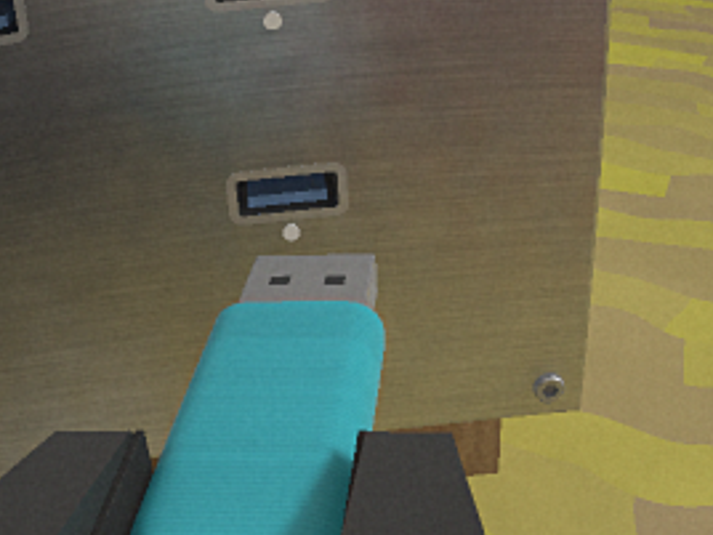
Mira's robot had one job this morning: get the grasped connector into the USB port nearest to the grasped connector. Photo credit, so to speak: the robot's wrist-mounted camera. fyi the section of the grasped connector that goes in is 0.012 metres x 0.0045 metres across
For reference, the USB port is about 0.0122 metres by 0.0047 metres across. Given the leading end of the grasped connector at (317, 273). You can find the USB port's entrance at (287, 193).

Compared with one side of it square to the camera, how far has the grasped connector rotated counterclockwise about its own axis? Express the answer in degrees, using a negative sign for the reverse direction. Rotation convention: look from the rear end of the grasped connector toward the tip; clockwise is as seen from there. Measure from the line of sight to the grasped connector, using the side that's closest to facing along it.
+19
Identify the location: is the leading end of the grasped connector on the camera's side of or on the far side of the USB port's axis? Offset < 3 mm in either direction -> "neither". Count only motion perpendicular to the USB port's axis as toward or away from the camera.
neither
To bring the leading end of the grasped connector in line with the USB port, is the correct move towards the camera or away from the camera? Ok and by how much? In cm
away, 0.1 cm
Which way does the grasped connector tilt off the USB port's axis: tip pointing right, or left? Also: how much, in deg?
right, 12°
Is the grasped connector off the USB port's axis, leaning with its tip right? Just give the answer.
yes
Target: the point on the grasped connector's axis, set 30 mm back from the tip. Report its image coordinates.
(266, 454)
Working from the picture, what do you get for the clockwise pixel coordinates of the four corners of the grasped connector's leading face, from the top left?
(256, 255), (375, 253), (377, 293), (260, 294)
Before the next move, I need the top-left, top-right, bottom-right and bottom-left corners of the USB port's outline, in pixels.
(234, 181), (337, 170), (339, 206), (239, 217)
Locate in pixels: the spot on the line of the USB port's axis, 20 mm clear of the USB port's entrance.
(298, 267)
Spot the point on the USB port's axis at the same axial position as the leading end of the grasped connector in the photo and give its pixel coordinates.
(301, 281)
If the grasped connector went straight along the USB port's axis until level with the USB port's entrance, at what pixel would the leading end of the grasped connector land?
(300, 187)
